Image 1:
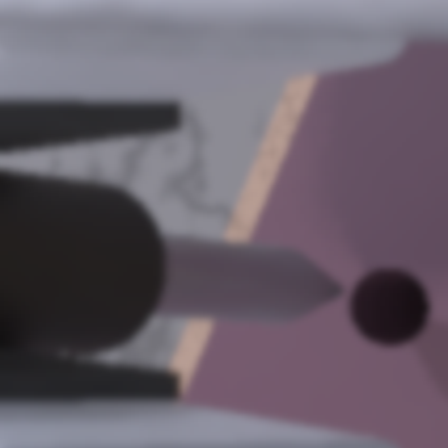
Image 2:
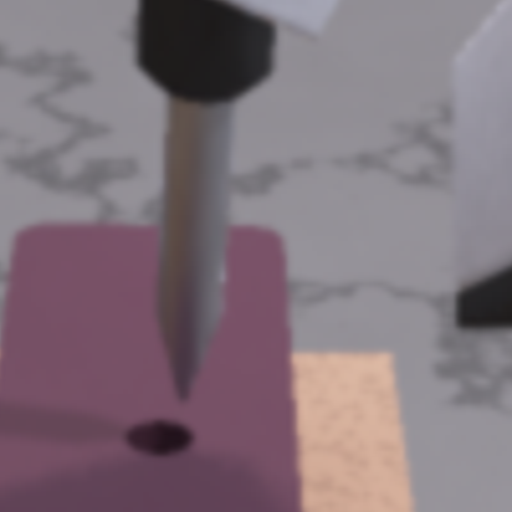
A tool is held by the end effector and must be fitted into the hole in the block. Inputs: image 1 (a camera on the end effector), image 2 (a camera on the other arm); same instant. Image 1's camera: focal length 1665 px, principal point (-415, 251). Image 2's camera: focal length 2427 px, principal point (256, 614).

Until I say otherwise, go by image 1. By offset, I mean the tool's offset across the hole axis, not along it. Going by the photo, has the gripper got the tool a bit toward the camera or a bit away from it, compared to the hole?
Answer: A bit away from the camera, 1.7 mm.
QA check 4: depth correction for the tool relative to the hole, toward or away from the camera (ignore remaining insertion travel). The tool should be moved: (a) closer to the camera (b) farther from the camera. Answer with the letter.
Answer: a
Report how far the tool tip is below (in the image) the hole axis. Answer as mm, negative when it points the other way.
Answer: -1.4
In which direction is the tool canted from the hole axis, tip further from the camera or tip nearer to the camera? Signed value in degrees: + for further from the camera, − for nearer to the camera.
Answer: -1
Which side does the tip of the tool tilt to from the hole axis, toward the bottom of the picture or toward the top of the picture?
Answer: Down
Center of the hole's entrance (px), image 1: (388, 307)
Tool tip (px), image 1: (339, 290)
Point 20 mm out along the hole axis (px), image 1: (257, 312)
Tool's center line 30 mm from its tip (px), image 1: (108, 270)
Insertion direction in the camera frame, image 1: [0.77, 0.00, 0.64]
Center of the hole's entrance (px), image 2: (159, 437)
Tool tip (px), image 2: (183, 398)
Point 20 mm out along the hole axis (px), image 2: (159, 235)
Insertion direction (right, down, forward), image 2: [-0.02, 0.83, 0.56]
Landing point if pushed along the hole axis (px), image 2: (182, 440)
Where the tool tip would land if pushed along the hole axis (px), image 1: (366, 289)
